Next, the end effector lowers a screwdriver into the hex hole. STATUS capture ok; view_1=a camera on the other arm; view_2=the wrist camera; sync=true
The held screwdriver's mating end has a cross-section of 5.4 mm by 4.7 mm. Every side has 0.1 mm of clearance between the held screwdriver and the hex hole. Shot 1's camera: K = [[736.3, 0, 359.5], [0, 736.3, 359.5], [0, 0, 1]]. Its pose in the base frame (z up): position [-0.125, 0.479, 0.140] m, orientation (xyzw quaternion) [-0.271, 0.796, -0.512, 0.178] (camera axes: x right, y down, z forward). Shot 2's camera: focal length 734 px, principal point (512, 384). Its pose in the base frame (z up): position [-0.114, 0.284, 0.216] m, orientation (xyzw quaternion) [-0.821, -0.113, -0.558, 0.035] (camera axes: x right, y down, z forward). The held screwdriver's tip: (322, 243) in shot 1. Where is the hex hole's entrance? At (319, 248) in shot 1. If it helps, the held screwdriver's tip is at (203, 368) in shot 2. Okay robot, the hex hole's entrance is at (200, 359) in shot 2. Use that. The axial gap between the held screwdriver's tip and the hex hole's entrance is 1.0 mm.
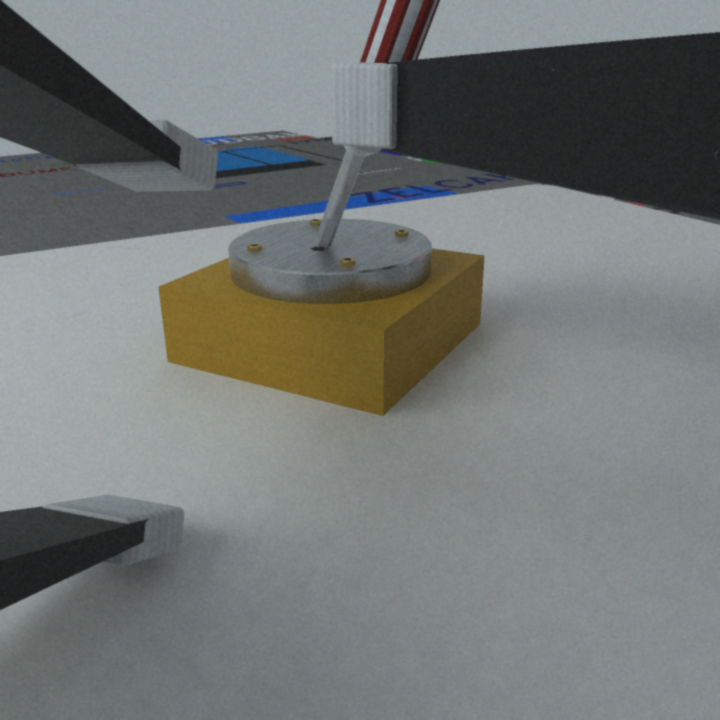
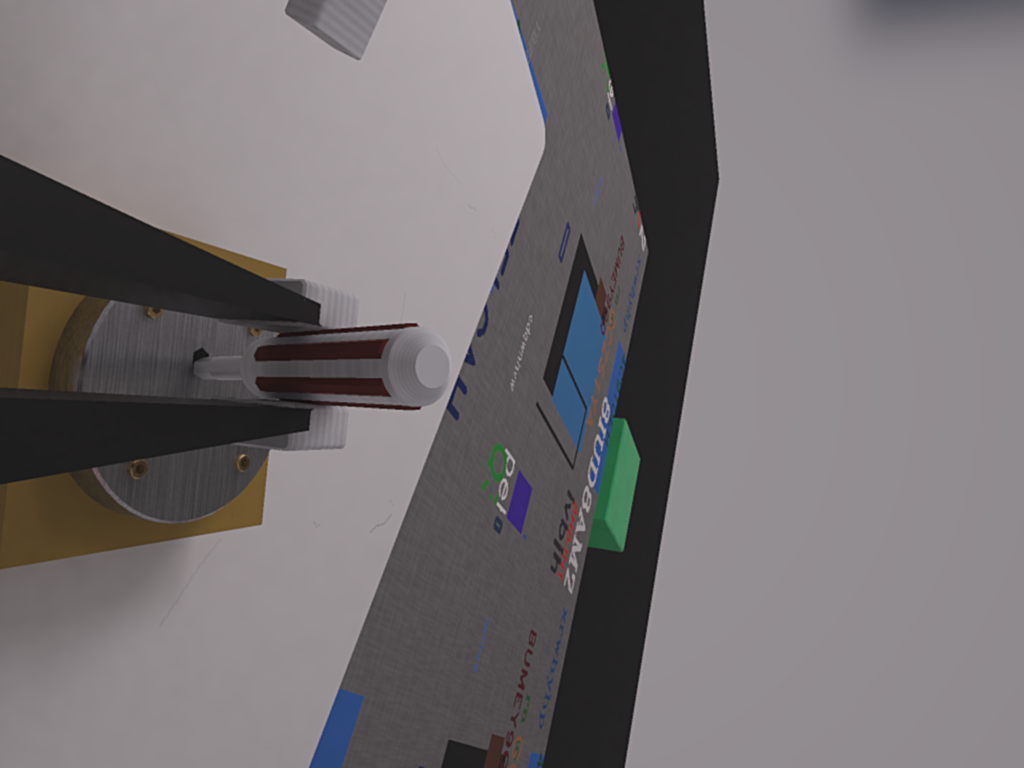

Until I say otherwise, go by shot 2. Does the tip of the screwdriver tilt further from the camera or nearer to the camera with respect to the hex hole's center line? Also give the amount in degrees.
23 deg further
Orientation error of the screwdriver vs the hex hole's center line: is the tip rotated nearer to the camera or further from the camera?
Further
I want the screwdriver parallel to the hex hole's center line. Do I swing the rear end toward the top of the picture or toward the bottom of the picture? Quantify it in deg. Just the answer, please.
2 deg down
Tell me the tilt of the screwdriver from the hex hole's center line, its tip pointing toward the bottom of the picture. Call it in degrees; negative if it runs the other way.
2
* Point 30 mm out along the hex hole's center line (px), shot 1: (316, 148)
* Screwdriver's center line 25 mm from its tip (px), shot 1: (348, 171)
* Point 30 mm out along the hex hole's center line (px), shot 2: (300, 366)
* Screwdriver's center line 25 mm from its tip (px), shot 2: (248, 368)
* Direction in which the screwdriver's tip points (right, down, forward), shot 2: [-0.70, -0.01, 0.71]
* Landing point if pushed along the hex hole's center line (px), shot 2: (199, 368)
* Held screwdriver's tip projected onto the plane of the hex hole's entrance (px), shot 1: (322, 246)
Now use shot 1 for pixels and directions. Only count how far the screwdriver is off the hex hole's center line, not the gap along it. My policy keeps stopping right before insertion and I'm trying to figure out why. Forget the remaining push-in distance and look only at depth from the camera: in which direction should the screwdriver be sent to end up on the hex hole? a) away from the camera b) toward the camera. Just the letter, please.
b
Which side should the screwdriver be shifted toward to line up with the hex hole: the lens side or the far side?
the lens side
